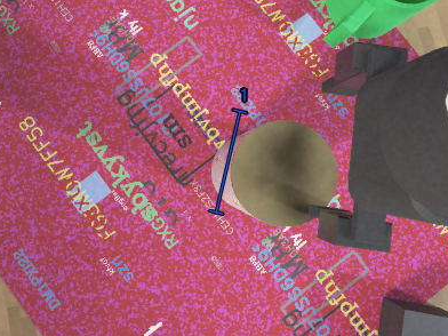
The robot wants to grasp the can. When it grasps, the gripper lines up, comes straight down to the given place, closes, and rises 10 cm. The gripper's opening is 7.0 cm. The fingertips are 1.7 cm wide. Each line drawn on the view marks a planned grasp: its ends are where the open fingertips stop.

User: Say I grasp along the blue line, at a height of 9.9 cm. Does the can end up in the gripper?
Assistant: No
